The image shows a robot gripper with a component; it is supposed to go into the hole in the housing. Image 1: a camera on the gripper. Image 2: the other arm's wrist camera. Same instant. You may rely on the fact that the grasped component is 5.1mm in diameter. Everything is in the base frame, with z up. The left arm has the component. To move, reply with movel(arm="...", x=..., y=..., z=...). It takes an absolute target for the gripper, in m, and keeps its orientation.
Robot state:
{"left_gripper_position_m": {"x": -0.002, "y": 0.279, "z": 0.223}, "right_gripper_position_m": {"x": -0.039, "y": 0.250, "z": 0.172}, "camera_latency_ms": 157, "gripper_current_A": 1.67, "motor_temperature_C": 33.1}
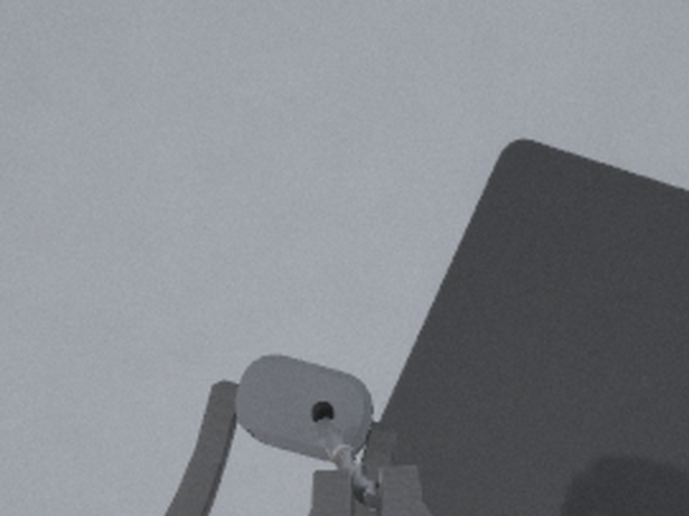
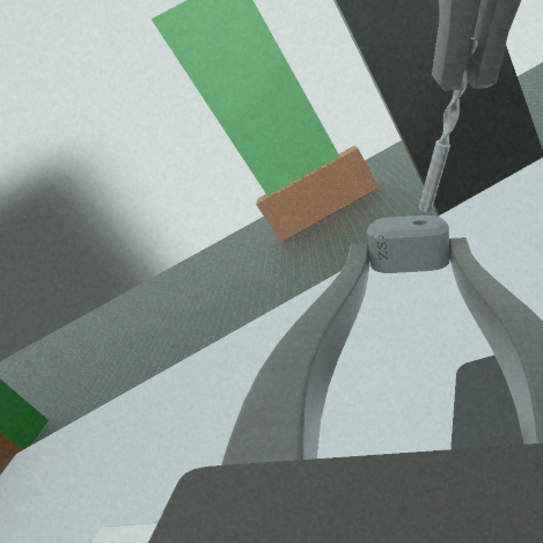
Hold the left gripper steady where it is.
movel(arm="left", x=-0.002, y=0.279, z=0.223)
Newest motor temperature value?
33.1 C
